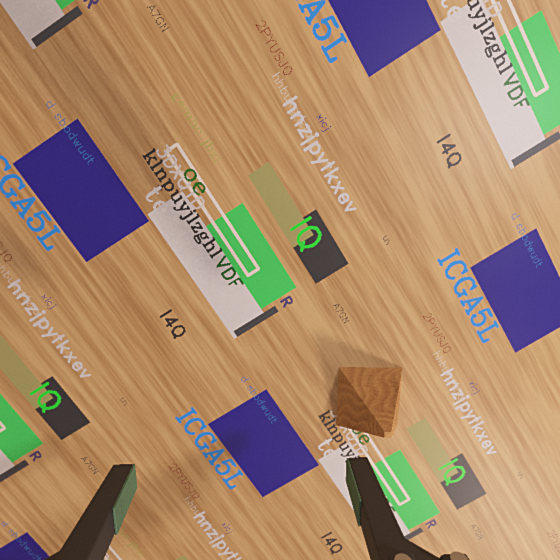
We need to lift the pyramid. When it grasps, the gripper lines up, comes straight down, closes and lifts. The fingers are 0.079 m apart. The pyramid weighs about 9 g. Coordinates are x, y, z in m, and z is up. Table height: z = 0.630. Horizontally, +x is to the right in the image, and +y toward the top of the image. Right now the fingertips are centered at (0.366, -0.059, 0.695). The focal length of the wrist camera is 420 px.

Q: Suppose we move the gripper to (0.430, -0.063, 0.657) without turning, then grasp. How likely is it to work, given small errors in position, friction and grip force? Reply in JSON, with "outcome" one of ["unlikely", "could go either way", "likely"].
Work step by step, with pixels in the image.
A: Open fingertips: (298, 427) and (463, 423)
Their height above the table: 0.027 m
Way in: clear.
The fingers overlap it by 0.008 m from their tips.
Width at the pads: 0.009 m
Once gripped, the pads press on it about 25° from head-on.
Weight: about 9 g
Center of mass: (373, 405), 0.000 m horizontally from the middle of where it's gripped
The pads can hold that.
Answer: {"outcome": "likely"}
